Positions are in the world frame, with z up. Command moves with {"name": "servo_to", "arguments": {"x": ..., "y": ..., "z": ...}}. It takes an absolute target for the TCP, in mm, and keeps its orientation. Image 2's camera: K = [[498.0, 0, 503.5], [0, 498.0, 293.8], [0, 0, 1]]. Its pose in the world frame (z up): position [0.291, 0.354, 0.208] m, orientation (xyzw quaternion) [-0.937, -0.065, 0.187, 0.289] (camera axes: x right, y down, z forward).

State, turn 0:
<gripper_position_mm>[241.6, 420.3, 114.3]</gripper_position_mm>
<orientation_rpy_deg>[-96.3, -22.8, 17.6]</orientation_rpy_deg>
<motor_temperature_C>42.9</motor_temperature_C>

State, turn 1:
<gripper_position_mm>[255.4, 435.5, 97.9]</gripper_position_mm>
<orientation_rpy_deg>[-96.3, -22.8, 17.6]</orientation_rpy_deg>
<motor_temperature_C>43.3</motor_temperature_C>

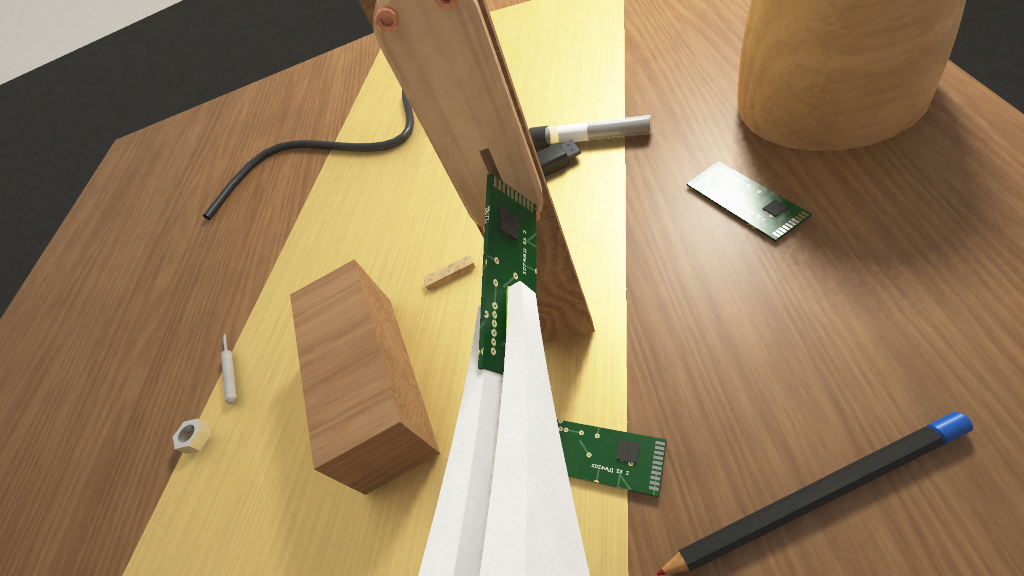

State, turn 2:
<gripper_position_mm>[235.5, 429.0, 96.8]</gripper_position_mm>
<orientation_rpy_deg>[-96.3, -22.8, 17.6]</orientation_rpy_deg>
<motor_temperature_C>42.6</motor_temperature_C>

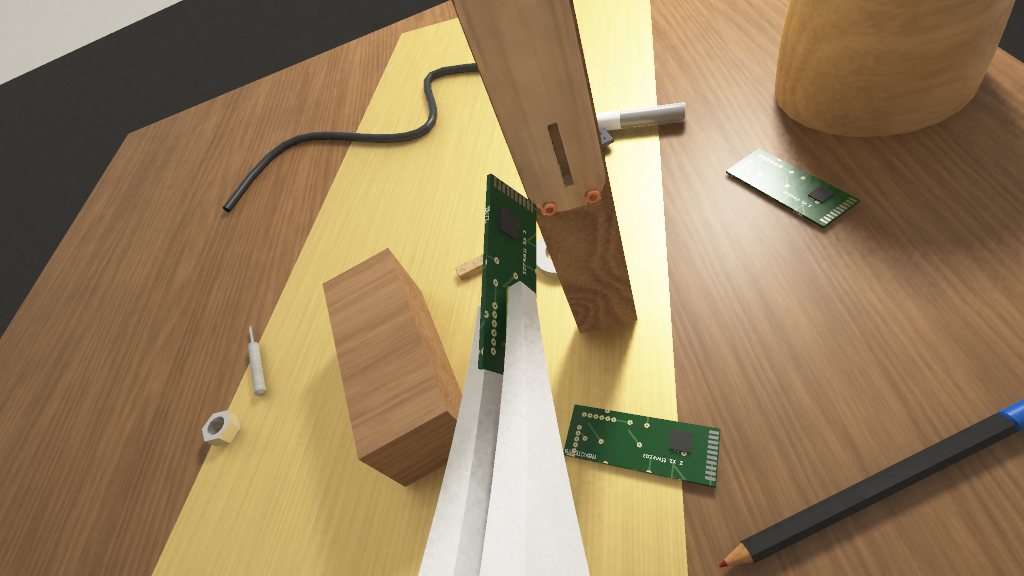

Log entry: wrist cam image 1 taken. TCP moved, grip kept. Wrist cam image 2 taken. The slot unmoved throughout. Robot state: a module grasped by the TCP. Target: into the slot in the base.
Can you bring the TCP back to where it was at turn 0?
{"name": "servo_to", "arguments": {"x": 241.6, "y": 420.3, "z": 114.3}}

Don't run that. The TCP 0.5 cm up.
{"name": "servo_to", "arguments": {"x": 235.5, "y": 429.0, "z": 101.8}}
